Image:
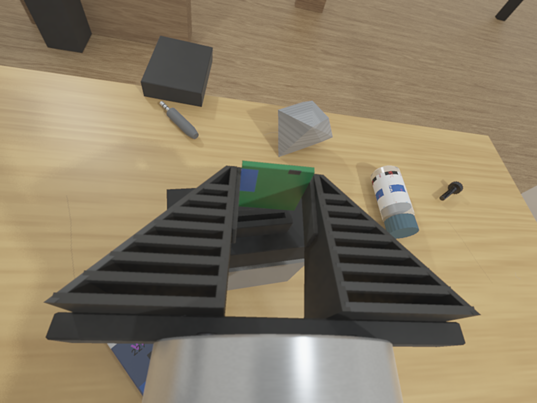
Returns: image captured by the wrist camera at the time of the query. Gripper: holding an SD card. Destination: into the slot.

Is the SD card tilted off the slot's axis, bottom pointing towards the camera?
No

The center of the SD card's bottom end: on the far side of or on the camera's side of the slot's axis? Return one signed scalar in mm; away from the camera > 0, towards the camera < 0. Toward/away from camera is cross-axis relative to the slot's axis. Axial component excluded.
1.5

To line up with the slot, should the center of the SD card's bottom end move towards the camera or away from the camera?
Towards

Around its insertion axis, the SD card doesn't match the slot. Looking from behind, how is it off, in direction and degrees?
Clockwise by 11°

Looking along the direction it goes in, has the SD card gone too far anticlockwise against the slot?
No
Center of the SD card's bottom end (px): (266, 206)
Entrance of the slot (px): (259, 217)
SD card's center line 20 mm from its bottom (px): (273, 183)
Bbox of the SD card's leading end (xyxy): [238, 202, 294, 210]
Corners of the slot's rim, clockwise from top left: (231, 216), (284, 212), (286, 217), (232, 222)
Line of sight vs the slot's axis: 28°
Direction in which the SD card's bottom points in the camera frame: [-0.15, 0.43, 0.89]
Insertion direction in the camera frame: [-0.21, 0.49, 0.85]
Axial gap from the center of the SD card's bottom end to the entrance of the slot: 8.7 mm
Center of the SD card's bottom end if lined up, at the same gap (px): (262, 208)
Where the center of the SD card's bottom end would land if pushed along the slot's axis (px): (263, 215)
